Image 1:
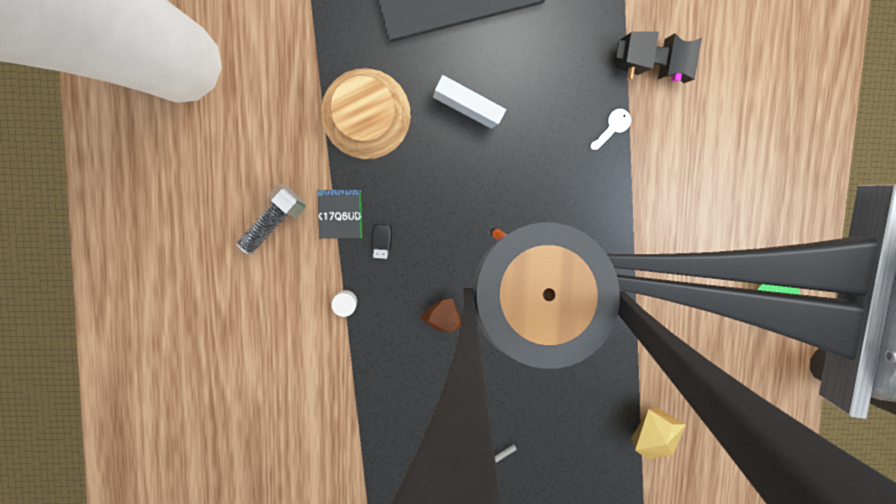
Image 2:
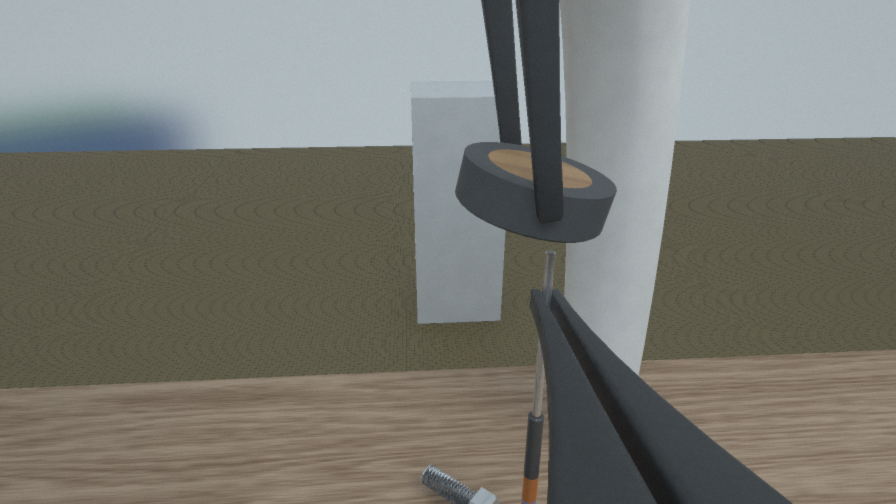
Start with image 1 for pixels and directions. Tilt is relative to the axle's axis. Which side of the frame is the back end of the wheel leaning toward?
Right
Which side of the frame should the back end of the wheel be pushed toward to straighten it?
Left
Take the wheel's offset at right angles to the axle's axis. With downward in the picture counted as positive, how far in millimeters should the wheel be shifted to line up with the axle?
-7.0 mm
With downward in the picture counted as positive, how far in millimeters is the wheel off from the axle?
+7.0 mm
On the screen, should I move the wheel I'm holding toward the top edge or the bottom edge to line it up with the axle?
top
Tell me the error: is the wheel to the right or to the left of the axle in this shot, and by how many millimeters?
To the left, 5.3 millimeters
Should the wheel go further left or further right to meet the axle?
right
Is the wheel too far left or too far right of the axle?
left
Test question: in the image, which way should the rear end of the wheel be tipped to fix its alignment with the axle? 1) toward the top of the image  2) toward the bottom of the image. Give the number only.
2
